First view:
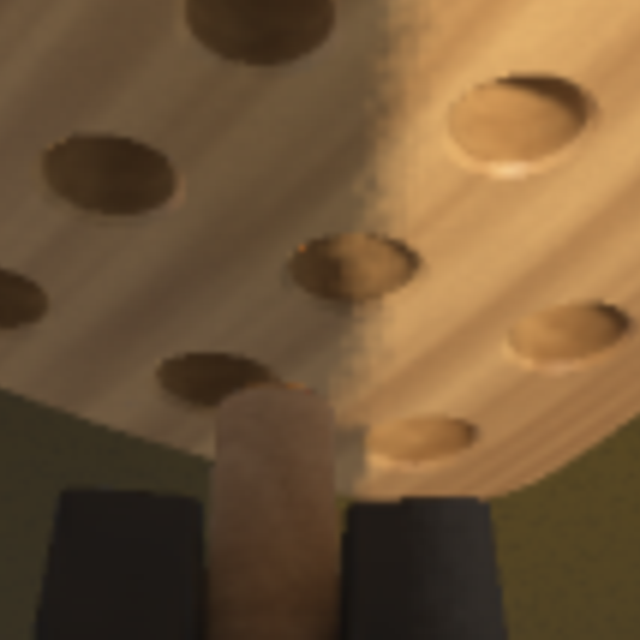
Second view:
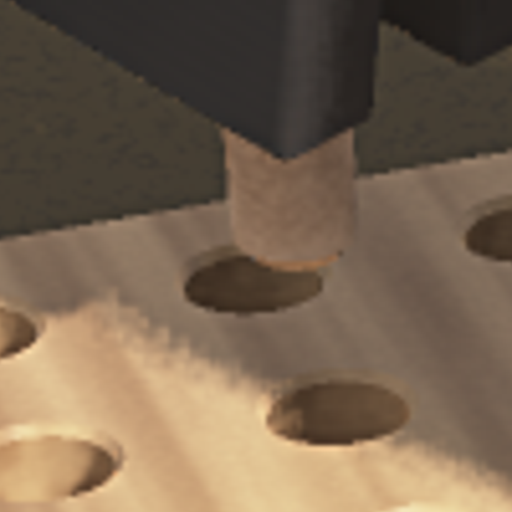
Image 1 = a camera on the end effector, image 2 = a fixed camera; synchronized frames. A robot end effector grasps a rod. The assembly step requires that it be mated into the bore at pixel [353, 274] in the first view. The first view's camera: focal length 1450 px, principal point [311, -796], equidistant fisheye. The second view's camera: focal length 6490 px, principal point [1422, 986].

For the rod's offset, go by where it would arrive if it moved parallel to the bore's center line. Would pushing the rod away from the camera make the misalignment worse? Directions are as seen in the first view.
Yes

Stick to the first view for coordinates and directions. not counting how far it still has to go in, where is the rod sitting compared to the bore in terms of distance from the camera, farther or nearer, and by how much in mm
farther, 7.6 mm

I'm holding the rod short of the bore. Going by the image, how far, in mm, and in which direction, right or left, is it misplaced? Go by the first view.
5.5 mm, left
